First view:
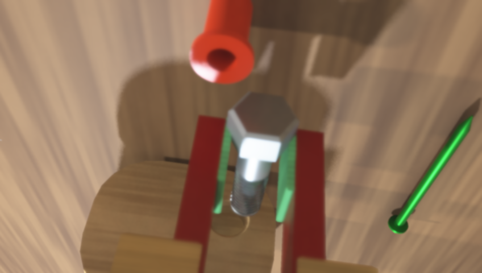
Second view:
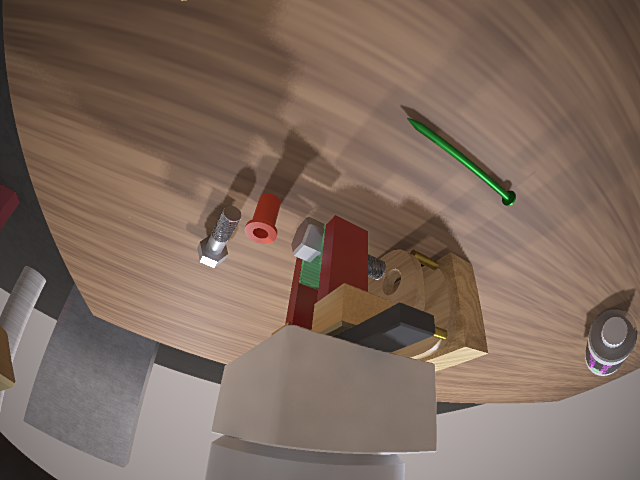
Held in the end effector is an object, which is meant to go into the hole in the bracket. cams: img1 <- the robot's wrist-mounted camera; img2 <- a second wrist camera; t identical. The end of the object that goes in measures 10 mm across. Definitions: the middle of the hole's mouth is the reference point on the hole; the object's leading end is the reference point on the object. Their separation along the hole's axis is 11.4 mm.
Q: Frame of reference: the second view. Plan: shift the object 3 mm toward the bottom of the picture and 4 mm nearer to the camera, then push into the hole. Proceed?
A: Not yet. That move goes the wrong way. Shift the object 3 mm toward the bottom of the picture and 4 mm further from the camera. Then slide it straight in.
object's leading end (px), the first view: (245, 203)
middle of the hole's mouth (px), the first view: (228, 218)
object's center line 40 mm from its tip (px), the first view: (262, 122)
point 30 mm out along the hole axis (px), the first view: (237, 167)
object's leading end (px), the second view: (380, 270)
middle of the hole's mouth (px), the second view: (391, 281)
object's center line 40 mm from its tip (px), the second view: (306, 238)
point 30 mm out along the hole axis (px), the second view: (342, 260)
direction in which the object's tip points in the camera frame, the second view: [0.86, 0.39, 0.34]
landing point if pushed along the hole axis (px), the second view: (397, 278)
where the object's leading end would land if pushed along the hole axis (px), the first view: (241, 221)
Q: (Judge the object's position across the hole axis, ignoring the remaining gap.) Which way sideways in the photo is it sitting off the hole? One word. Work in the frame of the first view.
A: right
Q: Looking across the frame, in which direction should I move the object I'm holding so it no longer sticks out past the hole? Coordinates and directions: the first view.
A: To the left.
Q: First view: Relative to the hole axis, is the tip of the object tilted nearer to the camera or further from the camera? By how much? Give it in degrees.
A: 0°
